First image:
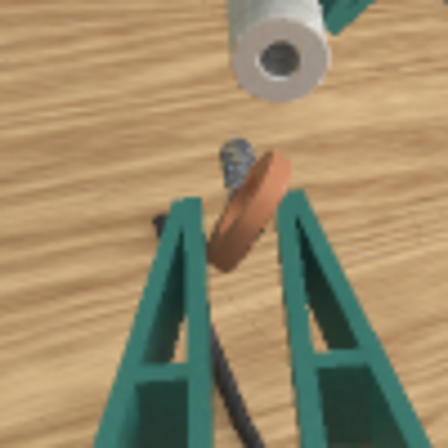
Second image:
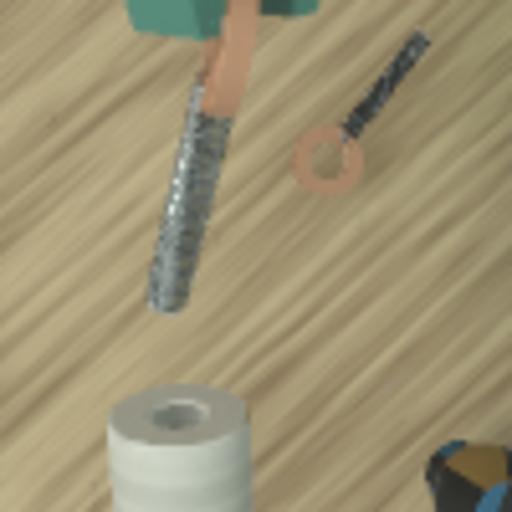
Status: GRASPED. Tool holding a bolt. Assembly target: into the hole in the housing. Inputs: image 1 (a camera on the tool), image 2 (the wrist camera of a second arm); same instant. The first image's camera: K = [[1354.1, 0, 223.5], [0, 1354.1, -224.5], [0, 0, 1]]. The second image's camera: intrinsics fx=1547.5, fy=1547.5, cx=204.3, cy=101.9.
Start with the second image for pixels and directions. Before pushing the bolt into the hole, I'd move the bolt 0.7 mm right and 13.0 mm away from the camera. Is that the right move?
Not yet. That move goes the wrong way. Tilt the bolt's rear end 13° left and 19° away from the camera, pivoting on its leading end. Move the bolt 0.7 mm right and 13.0 mm towards the camera. Then guide it straight in.
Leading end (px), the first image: (236, 153)
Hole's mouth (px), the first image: (280, 60)
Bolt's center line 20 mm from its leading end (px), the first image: (242, 183)
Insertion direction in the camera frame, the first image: [-0.04, -0.32, 0.95]
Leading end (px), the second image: (165, 301)
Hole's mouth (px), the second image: (178, 413)
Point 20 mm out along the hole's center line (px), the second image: (167, 233)
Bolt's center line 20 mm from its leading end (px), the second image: (199, 158)
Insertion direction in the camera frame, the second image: [0.05, 0.96, 0.27]
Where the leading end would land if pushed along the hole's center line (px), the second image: (169, 361)
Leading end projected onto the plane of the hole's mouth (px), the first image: (234, 125)
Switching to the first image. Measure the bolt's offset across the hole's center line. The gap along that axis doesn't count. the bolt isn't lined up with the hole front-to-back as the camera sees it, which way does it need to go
forward, toward the camera
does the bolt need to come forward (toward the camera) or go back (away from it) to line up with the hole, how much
forward, 10.3 mm
